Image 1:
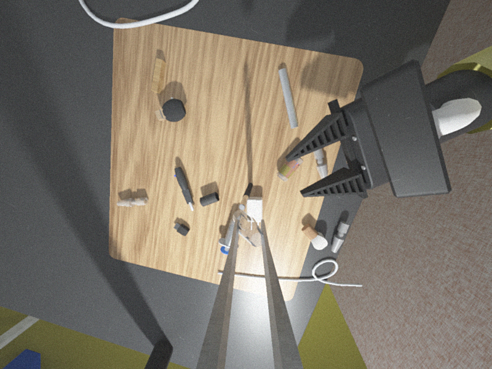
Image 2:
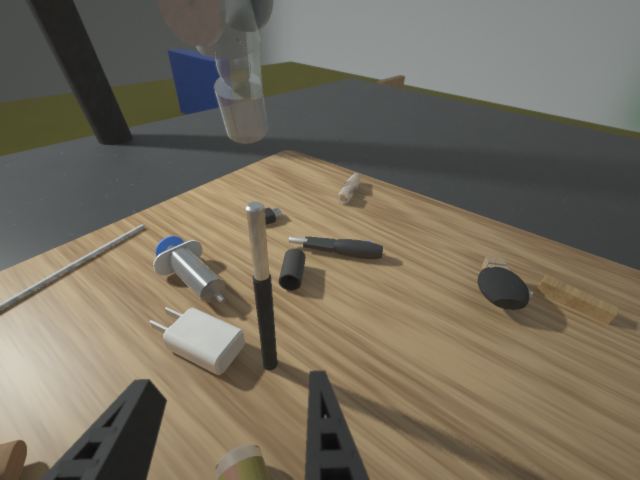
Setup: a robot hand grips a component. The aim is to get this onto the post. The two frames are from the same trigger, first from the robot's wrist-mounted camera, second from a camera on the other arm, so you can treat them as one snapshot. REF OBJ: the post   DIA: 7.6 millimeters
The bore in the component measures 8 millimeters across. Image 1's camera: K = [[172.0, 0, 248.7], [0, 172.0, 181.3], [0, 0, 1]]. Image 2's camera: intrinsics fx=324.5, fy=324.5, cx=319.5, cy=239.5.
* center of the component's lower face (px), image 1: [239, 217]
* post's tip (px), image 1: [242, 207]
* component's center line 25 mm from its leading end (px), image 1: [245, 224]
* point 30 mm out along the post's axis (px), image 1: [238, 217]
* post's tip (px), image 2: [254, 205]
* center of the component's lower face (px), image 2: [247, 130]
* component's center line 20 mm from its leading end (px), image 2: [236, 75]
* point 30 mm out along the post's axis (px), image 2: [247, 133]
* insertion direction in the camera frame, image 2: [-0.04, 0.79, 0.61]
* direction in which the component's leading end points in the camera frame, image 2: [-0.01, 0.52, 0.86]
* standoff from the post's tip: 32.3 mm
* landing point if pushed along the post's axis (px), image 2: [255, 208]
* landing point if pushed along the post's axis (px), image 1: [243, 205]
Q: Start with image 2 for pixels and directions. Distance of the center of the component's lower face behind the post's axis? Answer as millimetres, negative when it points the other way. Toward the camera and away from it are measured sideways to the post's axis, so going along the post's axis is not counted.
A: -2.8
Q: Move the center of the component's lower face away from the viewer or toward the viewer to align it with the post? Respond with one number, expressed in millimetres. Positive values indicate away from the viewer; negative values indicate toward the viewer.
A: 2.8
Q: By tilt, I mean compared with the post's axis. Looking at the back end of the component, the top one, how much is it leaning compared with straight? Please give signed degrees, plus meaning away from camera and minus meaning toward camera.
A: -21°
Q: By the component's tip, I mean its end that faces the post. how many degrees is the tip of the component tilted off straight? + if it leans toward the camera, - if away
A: -21°
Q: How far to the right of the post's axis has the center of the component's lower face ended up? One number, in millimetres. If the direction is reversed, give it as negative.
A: 0.1
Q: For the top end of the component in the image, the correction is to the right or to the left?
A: right
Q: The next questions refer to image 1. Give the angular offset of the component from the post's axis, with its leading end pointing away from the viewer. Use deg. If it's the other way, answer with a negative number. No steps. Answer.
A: 15
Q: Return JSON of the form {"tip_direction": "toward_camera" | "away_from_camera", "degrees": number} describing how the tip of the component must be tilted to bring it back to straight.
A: {"tip_direction": "toward_camera", "degrees": 15}
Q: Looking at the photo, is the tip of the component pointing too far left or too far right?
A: It's pointing too far left.
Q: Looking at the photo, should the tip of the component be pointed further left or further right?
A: It should be pointed further right.
